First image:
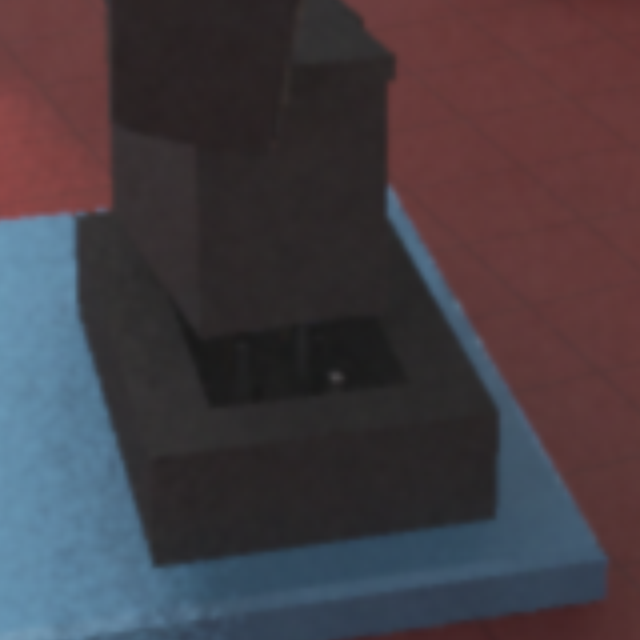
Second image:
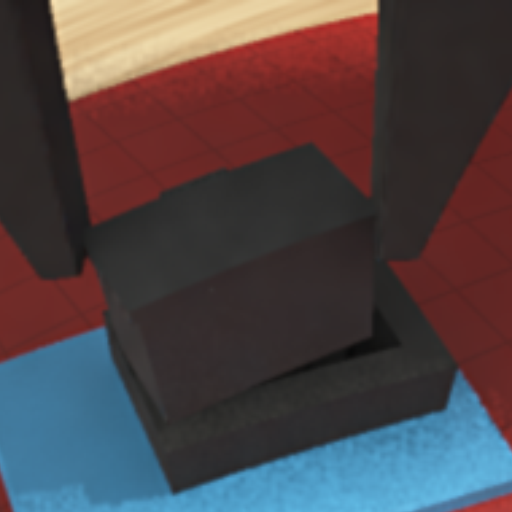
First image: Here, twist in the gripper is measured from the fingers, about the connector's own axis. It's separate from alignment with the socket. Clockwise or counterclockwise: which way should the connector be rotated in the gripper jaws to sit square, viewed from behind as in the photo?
Clockwise
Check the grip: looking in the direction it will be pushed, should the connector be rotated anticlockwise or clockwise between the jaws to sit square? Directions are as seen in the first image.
It should be rotated clockwise between the jaws.
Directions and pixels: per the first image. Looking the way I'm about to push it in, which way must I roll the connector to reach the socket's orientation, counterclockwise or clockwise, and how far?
Clockwise, 5.0°.
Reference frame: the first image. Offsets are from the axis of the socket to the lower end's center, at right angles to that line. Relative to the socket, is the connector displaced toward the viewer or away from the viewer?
Away from the viewer
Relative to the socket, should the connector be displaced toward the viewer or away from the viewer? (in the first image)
Toward the viewer
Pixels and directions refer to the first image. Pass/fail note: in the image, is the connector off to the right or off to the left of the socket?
Off to the left
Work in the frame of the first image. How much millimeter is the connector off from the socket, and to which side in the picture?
2.2 mm to the left
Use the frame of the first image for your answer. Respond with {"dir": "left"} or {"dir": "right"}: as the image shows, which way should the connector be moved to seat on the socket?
{"dir": "right"}
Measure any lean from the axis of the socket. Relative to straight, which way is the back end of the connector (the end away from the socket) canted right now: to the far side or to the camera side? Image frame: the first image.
Far side
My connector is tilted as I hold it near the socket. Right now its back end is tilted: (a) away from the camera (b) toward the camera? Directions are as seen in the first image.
a
